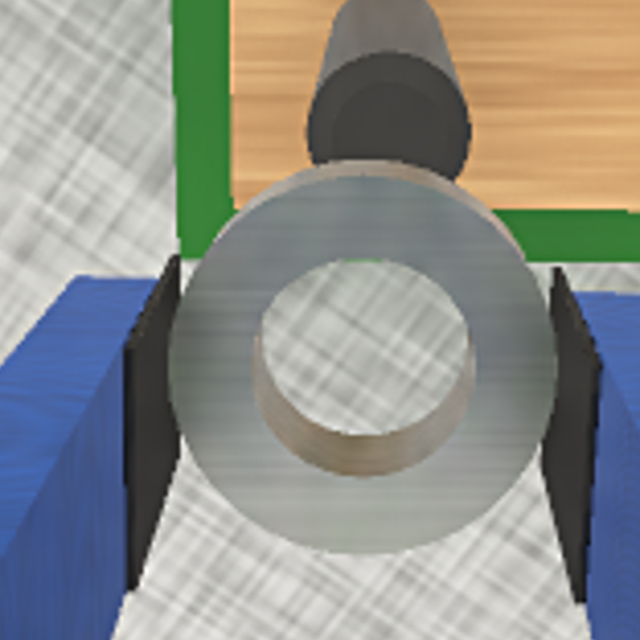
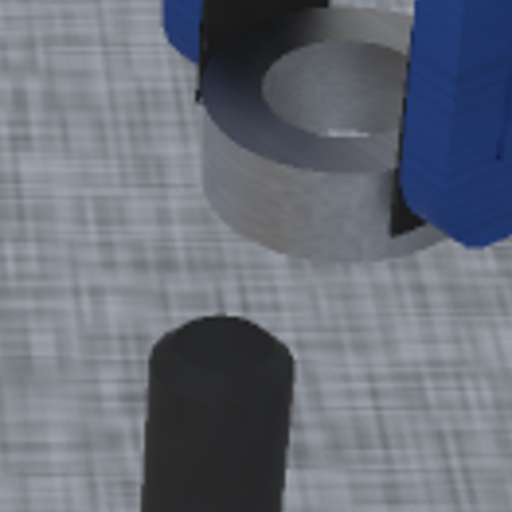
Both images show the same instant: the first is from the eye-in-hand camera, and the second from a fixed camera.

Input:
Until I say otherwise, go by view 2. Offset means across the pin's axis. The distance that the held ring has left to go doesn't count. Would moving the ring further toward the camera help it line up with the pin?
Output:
Yes
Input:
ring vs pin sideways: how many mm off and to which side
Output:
8.6 mm, right
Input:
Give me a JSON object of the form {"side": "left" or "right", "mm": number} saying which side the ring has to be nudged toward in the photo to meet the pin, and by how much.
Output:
{"side": "left", "mm": 8.6}
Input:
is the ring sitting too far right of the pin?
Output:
yes
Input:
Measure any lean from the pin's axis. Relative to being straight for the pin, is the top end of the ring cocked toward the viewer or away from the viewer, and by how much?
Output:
Toward the viewer, 4°
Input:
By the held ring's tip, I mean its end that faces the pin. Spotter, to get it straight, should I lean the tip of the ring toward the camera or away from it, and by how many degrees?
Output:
Toward the camera, 4°
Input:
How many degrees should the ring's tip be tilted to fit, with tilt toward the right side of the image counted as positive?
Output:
-3°
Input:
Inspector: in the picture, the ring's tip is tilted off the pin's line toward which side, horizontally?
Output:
Right
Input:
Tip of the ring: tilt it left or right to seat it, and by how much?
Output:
Left by 3°
